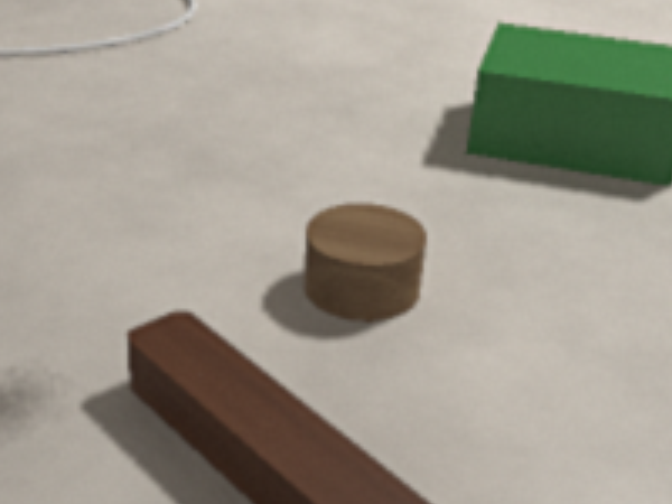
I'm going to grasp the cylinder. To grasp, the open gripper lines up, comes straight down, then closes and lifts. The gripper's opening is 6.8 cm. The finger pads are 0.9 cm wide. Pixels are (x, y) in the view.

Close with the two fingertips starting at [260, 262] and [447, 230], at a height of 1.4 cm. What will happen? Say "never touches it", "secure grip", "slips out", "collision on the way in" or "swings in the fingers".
secure grip
